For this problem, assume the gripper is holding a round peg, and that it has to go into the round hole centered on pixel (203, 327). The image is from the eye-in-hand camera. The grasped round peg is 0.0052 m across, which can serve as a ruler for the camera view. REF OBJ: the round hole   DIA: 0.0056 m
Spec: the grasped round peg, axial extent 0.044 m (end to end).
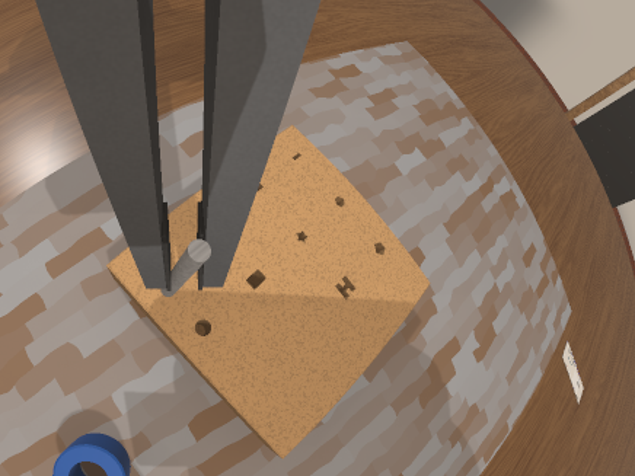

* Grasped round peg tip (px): (168, 289)
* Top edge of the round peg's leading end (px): (168, 281)
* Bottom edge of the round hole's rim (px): (203, 336)
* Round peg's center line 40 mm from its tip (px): (195, 255)
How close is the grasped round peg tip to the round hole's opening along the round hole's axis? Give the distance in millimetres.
Can't tell exactly from nearly end-on: probably 0 to 8 mm. A look from the side would settle it.
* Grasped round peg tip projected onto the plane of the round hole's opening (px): (168, 289)
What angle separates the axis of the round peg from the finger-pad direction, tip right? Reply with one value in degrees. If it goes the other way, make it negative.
-12
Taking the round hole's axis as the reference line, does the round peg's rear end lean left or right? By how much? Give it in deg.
Right, 7°
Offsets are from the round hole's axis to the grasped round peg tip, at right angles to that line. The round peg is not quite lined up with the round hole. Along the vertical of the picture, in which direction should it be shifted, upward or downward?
Downward
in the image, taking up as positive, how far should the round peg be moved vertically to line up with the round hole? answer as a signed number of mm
-12.8 mm
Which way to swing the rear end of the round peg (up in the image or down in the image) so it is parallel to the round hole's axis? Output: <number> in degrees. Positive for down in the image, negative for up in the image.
0
